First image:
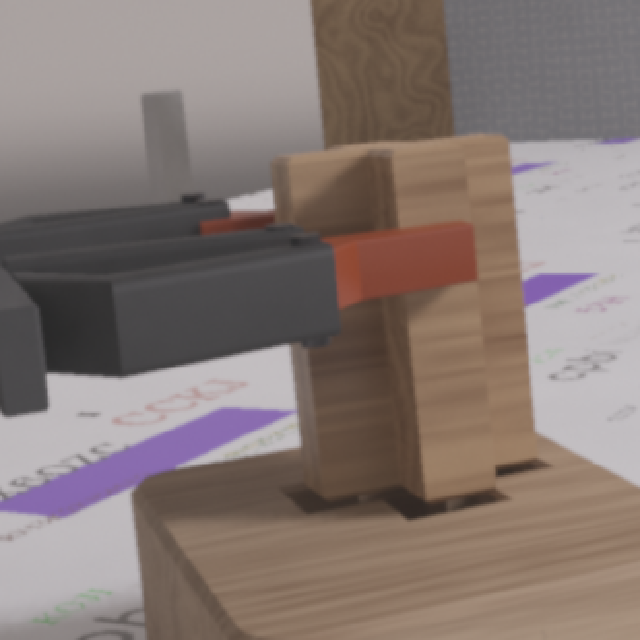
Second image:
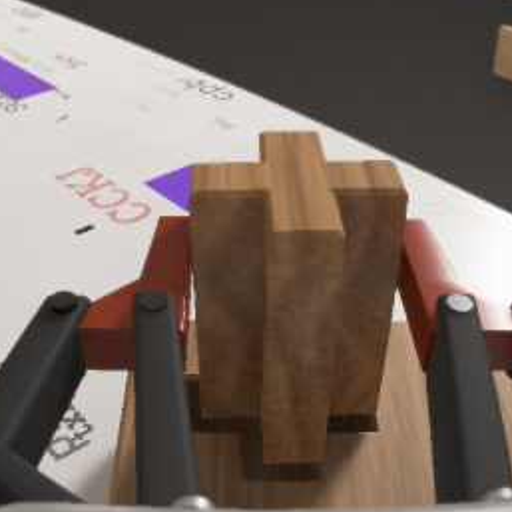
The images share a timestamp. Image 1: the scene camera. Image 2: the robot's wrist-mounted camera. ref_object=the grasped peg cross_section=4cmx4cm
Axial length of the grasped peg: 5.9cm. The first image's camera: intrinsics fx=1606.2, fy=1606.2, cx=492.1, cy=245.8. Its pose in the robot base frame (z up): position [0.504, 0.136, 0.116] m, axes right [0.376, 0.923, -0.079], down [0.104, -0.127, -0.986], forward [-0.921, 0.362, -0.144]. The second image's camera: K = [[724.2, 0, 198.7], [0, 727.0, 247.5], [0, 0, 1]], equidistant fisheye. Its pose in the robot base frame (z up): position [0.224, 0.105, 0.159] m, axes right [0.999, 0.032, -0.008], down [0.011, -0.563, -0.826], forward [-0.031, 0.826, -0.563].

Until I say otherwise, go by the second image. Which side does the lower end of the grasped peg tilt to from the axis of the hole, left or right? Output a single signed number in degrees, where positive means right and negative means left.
2
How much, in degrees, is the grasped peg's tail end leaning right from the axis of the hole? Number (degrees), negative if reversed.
-2
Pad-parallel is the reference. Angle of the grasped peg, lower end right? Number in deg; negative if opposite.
2
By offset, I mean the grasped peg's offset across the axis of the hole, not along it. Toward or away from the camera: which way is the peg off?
Away from the camera
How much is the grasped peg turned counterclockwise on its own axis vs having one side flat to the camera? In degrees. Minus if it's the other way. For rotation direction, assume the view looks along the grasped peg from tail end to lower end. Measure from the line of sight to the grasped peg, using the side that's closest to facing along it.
6
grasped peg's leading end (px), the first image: x=422, y=475
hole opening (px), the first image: x=415, y=477
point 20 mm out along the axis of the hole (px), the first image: x=405, y=368
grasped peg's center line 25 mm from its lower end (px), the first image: x=408, y=337
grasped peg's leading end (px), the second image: x=287, y=399
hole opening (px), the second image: x=277, y=403
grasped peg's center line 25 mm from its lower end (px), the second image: x=292, y=317
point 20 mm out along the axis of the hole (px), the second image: x=282, y=339
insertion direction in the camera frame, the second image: [0.01, 0.83, 0.56]
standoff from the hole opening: 0.8 mm
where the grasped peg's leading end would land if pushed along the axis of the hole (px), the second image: x=287, y=401
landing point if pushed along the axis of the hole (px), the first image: x=422, y=480
